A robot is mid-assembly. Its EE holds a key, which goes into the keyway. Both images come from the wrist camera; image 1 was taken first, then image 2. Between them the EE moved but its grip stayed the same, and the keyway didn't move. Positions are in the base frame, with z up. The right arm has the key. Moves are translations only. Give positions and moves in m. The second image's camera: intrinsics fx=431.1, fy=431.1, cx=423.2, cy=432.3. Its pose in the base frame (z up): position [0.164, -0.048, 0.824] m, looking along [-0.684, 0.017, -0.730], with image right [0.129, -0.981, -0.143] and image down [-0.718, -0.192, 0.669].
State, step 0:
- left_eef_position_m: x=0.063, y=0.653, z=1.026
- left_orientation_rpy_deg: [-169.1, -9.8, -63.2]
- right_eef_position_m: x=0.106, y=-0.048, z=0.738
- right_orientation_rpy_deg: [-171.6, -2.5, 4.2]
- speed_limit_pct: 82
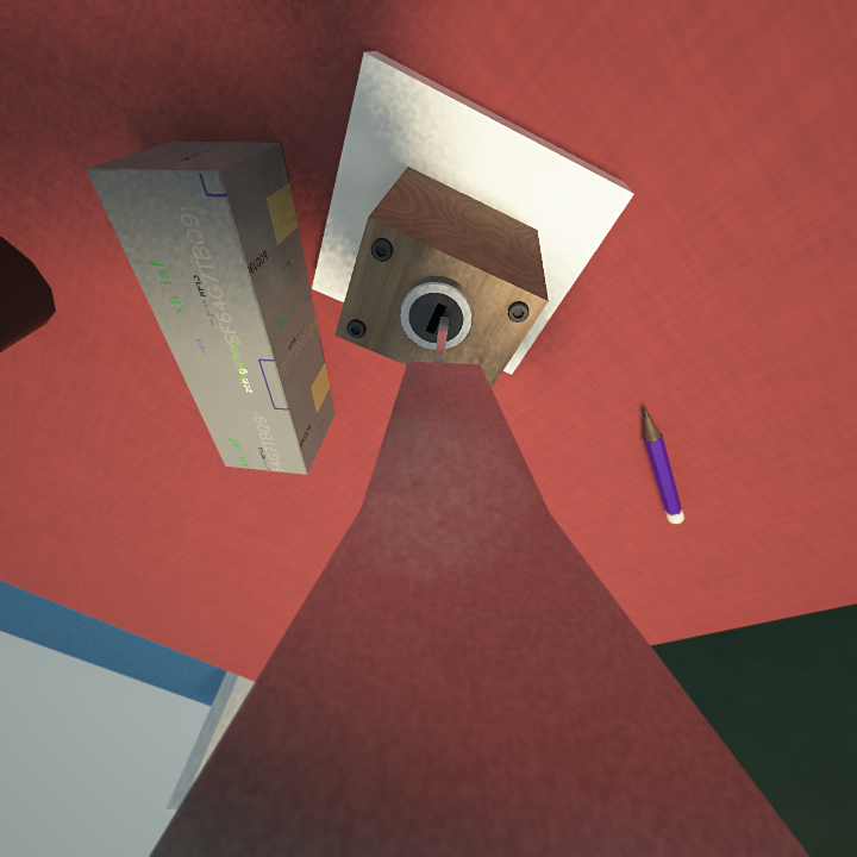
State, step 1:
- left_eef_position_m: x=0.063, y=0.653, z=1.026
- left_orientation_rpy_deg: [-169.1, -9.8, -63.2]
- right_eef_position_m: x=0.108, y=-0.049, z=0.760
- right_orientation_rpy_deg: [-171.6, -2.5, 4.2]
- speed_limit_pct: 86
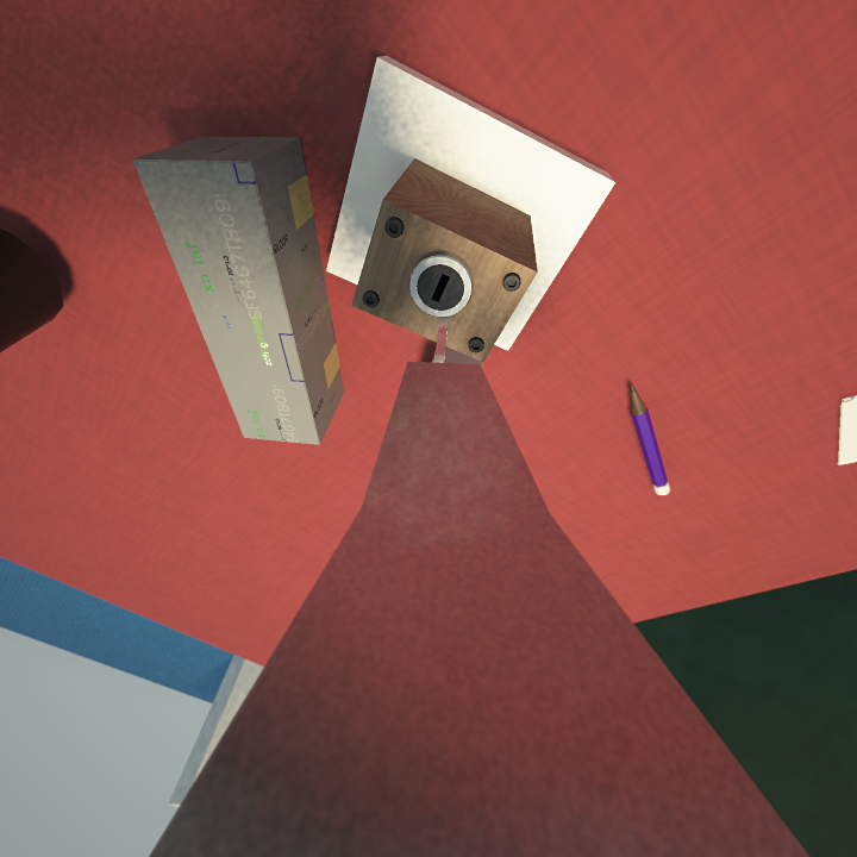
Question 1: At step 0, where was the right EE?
x=0.106, y=-0.048, z=0.738

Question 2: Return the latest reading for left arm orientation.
[-169.1, -9.8, -63.2]
